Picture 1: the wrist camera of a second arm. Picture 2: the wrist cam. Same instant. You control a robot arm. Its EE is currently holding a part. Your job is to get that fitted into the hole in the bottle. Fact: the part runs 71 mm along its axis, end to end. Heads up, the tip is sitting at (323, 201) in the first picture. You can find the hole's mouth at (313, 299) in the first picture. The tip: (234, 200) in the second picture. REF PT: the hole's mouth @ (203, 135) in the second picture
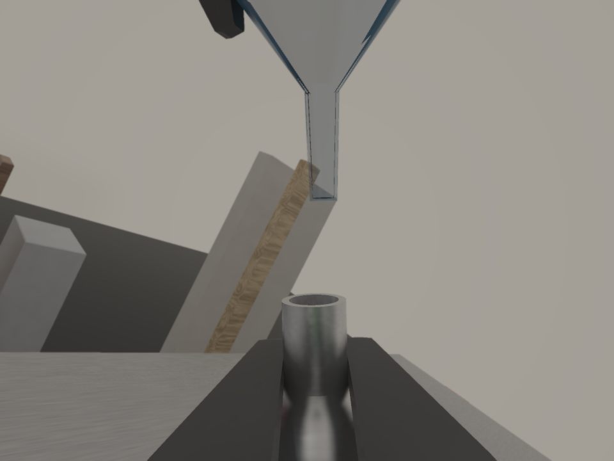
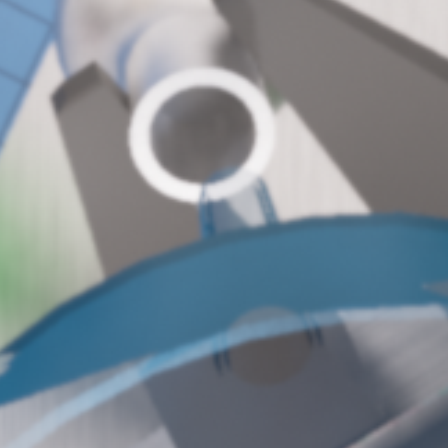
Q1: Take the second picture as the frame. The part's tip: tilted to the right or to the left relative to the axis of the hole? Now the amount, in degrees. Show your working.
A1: Tip at (234, 200)
30 mm back along its center line: (271, 361)
If it were straight, that would be at (266, 362)
The difference has a component of 5.3 px to the right
At about 12.8 px/mm, that's 5.3 / 12.8 = 0.4 mm
Its back end leans asin(0.4 / 30) = 1° that way, so its tip points to the left
So: left, 1°
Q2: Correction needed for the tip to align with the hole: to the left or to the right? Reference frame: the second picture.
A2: left
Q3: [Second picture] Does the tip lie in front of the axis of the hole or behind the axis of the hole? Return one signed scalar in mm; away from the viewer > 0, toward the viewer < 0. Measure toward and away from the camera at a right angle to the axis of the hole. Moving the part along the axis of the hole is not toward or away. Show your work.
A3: The second picture: tip at (234, 200), hole at (203, 135)
The first picture: tip at (323, 201), hole at (313, 299)
Let g be the gap along the axis, d the offset away from the second picture's camera, and s the offset to the right in the second picture
s ≈ 2.0 mm
In the second picture it looks 6.7 mm out along the axis: 0.39 g + 0.92 d - 0.01 s = 6.7
In the first picture it looks 24.4 mm out along the axis: 0.98 g - 0.19 d - 0.09 s = 24.4
Solving: g = 24.5 mm, d = -3.1 mm
So: -3.1
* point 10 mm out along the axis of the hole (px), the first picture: (312, 259)
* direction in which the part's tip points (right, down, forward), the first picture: [0.02, 1.00, 0.03]
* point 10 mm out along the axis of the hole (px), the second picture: (209, 171)
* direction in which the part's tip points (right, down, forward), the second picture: [-0.16, -0.34, 0.93]
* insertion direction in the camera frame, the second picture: [-0.14, -0.35, 0.93]
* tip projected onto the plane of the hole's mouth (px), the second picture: (216, 107)
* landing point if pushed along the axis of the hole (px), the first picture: (325, 297)
